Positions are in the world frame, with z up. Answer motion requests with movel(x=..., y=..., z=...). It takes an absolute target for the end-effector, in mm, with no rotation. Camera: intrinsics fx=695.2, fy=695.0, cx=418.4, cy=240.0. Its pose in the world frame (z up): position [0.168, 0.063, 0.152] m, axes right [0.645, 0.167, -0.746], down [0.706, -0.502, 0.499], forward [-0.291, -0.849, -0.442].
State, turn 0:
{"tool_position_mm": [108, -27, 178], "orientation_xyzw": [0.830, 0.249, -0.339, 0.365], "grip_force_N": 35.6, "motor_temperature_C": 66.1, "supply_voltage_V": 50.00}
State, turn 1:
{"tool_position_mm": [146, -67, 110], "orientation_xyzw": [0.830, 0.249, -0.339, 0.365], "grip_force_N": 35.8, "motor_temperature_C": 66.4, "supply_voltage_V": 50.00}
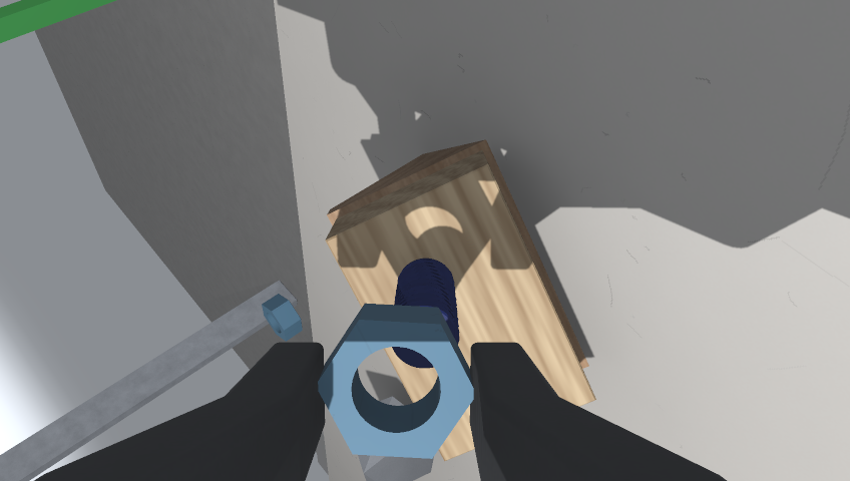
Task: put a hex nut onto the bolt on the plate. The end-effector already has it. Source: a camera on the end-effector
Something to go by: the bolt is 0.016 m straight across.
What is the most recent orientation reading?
[0.830, 0.249, -0.339, 0.365]

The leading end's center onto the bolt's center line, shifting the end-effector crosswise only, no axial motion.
movel(x=150, y=-67, z=107)
